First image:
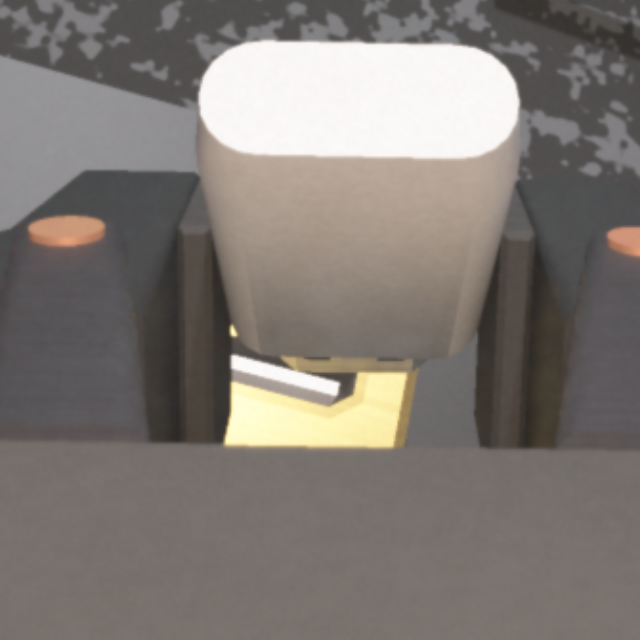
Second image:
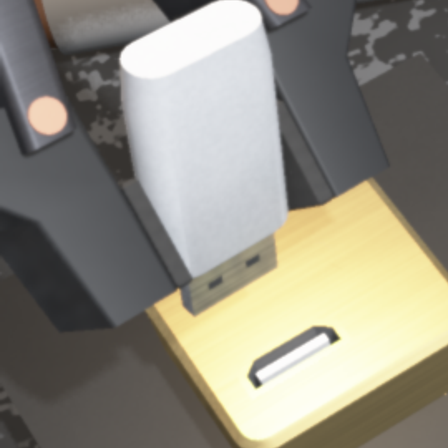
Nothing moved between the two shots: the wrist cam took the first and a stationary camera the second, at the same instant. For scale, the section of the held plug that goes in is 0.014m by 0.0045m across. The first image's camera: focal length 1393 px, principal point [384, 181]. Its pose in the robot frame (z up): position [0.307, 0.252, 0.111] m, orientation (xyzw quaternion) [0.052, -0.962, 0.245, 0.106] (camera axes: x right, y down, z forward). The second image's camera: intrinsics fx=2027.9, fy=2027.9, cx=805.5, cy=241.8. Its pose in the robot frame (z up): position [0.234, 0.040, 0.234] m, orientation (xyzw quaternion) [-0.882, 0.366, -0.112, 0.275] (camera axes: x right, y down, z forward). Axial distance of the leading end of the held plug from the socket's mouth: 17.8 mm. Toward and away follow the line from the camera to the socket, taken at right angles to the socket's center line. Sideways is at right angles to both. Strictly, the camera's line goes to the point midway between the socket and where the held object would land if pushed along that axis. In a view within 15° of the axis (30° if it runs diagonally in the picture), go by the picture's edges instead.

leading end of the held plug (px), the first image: [354, 348]
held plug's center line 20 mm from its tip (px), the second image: [212, 180]
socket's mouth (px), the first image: [284, 372]
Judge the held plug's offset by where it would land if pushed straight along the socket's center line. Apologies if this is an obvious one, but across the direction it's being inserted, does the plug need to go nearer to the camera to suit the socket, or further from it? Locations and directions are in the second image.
nearer
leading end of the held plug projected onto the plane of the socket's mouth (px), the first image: [316, 414]
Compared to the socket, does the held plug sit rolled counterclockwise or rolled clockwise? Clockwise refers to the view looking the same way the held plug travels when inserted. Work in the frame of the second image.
counterclockwise
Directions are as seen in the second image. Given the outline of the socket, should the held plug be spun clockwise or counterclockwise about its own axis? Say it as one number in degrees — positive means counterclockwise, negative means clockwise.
-10
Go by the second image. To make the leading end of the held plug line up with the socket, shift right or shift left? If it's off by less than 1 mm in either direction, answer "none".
right
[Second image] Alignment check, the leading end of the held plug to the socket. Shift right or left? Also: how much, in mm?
4.5 mm right
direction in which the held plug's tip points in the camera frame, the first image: [-0.03, 0.44, 0.90]
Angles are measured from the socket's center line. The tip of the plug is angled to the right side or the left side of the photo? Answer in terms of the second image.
It is angled to the left side.
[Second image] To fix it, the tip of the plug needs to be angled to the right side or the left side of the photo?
It needs to be angled to the right side.
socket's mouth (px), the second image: [291, 353]
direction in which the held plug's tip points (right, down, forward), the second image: [-0.10, 0.70, 0.70]
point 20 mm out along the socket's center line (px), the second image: [260, 277]
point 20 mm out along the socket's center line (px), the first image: [323, 292]
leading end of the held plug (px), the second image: [227, 284]
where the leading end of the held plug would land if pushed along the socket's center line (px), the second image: [256, 351]
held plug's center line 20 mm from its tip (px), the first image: [356, 259]
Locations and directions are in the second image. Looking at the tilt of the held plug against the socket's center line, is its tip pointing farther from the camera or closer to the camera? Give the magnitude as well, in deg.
6° closer
